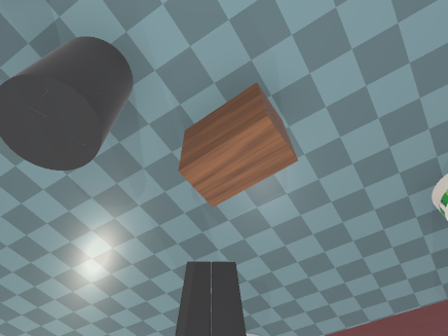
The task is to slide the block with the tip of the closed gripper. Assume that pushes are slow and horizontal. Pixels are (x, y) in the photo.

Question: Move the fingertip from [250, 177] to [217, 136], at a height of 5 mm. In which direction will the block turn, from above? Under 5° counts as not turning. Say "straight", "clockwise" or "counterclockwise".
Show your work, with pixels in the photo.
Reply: In the photo, it goes mostly up.
The center of mass is at [235, 143]. Projected to the push's height, it's at [233, 128].
The push's line passes left of the center of mass.
Pushing up, left of the center of mass, turns it clockwise.
Answer: clockwise
